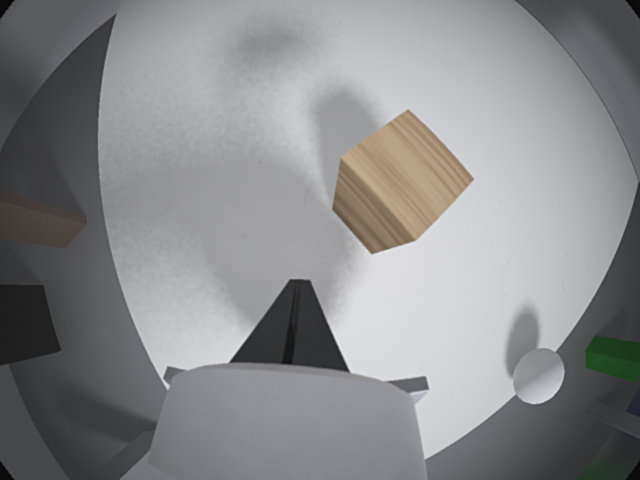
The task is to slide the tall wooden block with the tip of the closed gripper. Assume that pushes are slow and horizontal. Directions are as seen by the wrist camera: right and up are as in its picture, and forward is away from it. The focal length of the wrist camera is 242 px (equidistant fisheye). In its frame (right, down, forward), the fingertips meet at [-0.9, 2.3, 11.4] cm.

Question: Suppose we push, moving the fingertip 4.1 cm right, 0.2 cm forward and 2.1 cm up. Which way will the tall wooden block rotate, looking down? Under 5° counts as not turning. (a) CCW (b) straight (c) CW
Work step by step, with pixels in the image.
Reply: The push goes from [300, 287] to [384, 242].
In the image, it goes mostly right.
The center of mass is at [387, 196]. Projected to the push's height, it's at [378, 207].
The push's line passes below the center of mass.
Pushing right, below the center of mass, turns it counterclockwise.
Answer: a
